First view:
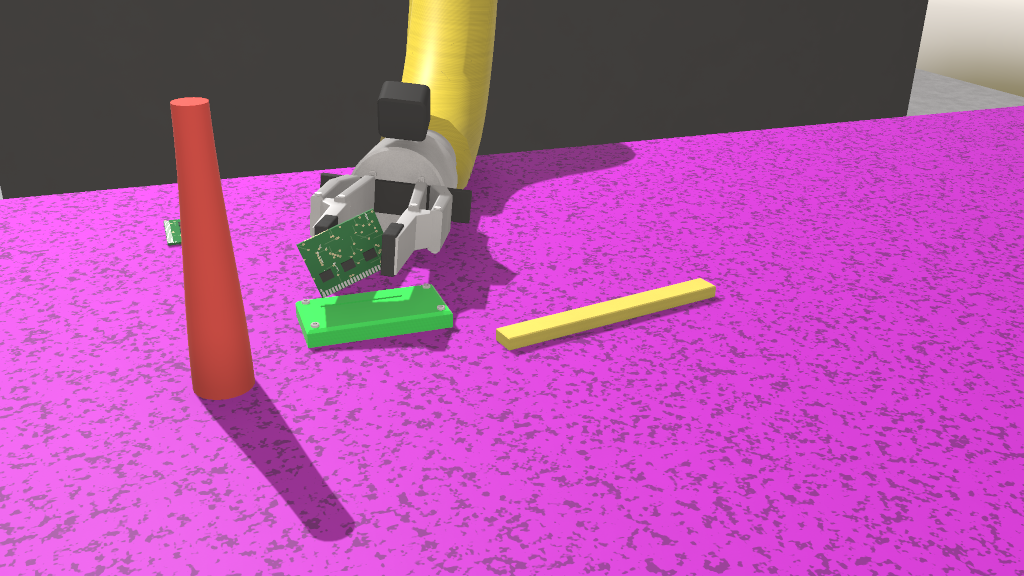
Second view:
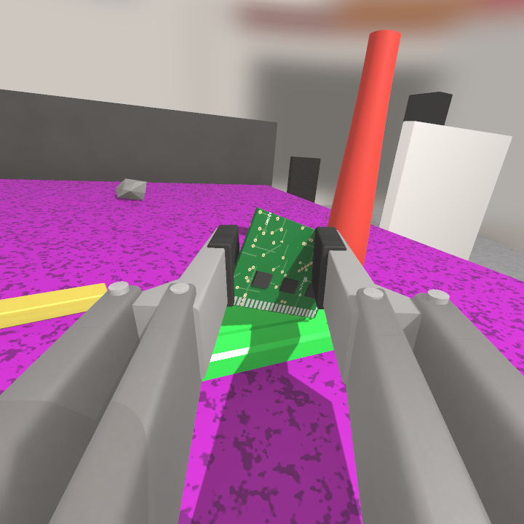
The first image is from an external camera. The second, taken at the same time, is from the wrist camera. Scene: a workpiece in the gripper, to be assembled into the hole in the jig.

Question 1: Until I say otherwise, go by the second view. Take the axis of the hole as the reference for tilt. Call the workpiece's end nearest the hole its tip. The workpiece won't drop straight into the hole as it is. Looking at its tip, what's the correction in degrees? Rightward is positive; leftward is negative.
+16°

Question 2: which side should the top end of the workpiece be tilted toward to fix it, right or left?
left

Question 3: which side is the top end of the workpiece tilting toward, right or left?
right

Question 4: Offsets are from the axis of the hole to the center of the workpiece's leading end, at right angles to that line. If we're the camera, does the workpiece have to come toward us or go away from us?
away from us

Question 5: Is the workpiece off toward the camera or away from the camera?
toward the camera

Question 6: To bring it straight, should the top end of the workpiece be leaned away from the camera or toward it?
Lean it 12 degrees toward the camera.

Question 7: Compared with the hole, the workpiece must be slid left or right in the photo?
Left
